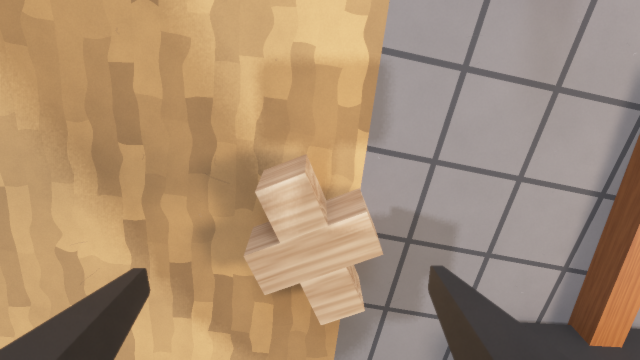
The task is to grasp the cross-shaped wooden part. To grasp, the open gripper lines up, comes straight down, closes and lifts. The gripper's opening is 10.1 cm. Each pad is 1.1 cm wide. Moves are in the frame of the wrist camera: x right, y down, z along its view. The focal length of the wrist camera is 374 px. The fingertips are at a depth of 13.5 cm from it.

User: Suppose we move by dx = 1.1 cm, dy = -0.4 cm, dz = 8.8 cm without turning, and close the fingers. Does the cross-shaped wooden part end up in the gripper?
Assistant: Yes

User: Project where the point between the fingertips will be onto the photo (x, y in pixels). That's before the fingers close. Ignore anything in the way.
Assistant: (320, 233)

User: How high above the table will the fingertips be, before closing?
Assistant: 1.5 cm

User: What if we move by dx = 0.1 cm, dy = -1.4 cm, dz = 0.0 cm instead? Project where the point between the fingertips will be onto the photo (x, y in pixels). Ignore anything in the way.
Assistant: (291, 239)
